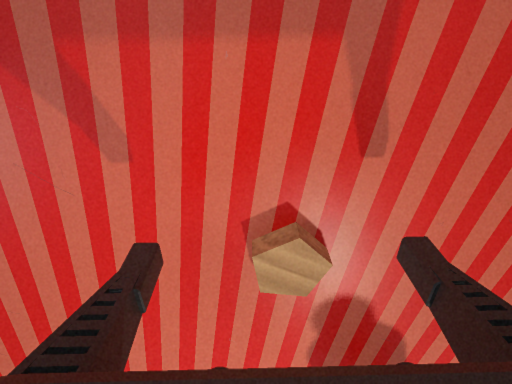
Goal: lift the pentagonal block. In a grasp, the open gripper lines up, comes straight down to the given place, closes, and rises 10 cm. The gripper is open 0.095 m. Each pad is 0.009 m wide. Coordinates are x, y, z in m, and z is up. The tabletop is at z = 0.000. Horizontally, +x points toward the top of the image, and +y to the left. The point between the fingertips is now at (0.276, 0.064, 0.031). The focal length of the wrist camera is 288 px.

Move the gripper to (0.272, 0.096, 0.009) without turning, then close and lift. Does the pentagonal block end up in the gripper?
No.

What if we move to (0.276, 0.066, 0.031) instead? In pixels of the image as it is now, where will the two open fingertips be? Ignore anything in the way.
(157, 253) and (394, 247)

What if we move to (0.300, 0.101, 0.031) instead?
(44, 202) and (311, 196)

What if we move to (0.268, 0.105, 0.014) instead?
(84, 241) and (289, 237)

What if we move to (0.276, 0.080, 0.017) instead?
(134, 231) and (349, 227)

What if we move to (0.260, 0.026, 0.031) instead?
(255, 280) and (475, 275)
